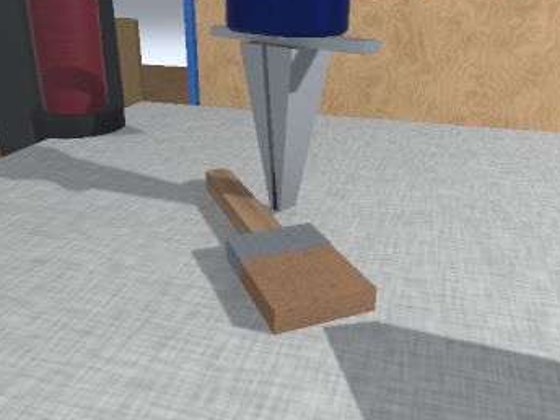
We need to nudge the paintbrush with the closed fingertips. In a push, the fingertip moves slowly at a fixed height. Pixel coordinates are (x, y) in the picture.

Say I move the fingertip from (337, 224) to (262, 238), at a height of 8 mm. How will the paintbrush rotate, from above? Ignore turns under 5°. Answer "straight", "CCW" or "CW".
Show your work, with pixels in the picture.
In the picture, it goes mostly left.
The center of mass is at (269, 241).
The push's line passes through the center of mass.
Pushing left, through the center of mass, slides it with almost no turn.
Answer: straight
